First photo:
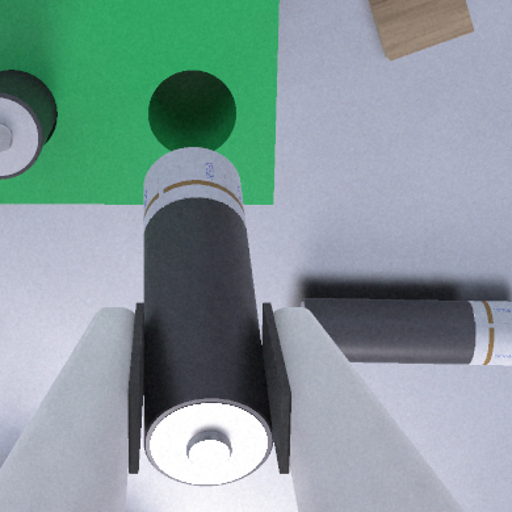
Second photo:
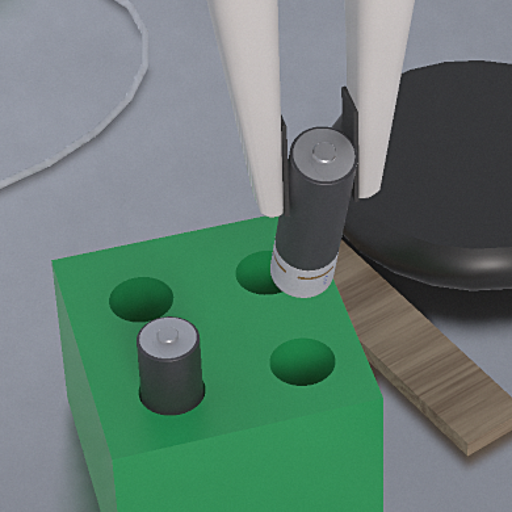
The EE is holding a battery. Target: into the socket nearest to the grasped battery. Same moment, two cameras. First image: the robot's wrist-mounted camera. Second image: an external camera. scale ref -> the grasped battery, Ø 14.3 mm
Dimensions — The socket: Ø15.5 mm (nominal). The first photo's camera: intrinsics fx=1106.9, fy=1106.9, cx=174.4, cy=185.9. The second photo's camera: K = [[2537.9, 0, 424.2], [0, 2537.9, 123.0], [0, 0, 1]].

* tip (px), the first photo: [192, 186]
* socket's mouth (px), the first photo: [192, 113]
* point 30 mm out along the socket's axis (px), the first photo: [195, 157]
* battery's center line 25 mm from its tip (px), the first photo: [199, 297]
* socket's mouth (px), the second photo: [302, 361]
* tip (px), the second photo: [302, 270]
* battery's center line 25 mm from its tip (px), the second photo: [312, 214]
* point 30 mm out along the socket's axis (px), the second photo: [300, 269]
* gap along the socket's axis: 33.2 mm
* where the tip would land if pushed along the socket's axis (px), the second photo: [304, 373]
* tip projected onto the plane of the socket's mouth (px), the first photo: [189, 133]

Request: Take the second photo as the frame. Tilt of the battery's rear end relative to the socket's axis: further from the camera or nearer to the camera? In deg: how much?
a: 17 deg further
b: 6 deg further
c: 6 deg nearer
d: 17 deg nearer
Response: d

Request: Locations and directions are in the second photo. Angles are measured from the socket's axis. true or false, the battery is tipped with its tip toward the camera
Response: false

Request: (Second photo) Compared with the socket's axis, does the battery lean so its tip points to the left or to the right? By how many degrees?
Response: 6 deg left

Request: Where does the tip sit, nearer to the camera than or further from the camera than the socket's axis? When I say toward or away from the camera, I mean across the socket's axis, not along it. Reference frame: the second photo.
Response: nearer

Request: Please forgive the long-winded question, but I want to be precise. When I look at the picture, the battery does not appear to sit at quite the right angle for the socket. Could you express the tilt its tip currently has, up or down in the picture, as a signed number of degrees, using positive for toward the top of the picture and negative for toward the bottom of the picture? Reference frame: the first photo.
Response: +18°

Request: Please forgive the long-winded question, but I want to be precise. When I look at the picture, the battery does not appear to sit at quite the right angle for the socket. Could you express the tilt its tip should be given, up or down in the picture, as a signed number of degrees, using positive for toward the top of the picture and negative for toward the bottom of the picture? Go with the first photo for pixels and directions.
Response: -18°
